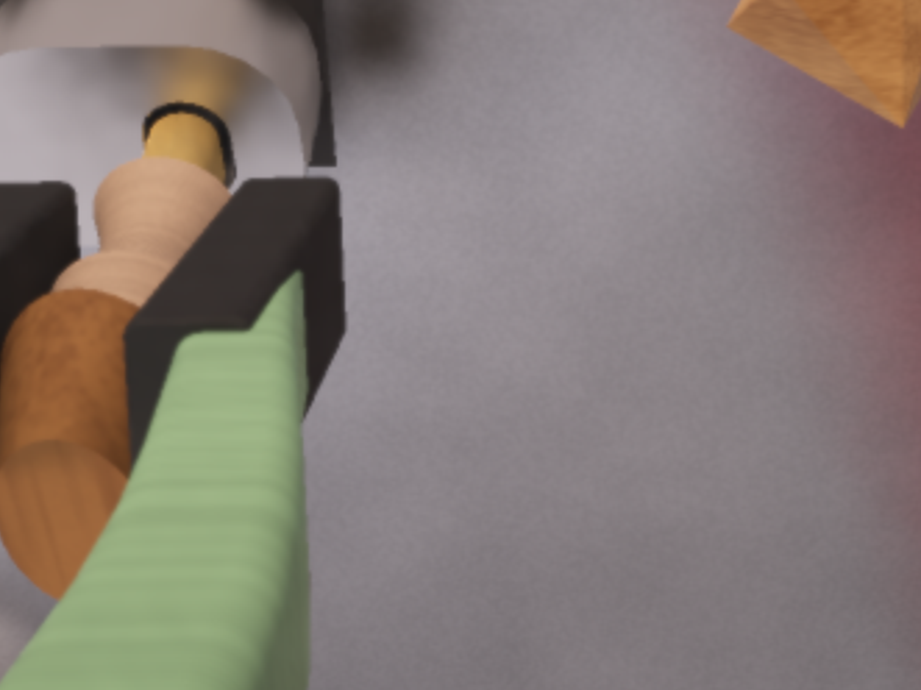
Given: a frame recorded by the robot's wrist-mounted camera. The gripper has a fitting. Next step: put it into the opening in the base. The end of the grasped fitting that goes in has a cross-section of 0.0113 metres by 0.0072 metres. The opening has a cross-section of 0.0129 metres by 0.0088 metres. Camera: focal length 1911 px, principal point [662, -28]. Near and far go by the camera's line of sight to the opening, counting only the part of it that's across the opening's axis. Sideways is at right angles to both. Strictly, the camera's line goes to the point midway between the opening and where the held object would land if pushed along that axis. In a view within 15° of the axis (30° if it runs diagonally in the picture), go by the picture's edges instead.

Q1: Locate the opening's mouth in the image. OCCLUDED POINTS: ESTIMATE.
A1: [189, 152]

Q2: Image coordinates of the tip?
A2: [188, 153]

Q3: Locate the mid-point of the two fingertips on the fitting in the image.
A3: [163, 261]

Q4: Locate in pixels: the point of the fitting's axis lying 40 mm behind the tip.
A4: [100, 442]

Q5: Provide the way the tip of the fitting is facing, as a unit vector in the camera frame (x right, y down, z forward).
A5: [-0.01, -0.56, 0.83]

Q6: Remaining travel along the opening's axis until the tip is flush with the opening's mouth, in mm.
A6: 0.2 mm

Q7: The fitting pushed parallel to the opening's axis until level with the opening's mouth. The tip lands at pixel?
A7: [189, 152]

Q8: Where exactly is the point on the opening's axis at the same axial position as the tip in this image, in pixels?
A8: [188, 153]

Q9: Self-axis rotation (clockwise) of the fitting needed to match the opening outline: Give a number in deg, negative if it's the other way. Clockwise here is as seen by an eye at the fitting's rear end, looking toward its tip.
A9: 0

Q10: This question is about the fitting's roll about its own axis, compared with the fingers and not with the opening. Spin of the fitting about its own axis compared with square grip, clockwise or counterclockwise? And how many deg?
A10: 0°

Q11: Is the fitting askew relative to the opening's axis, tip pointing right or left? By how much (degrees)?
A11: 0°
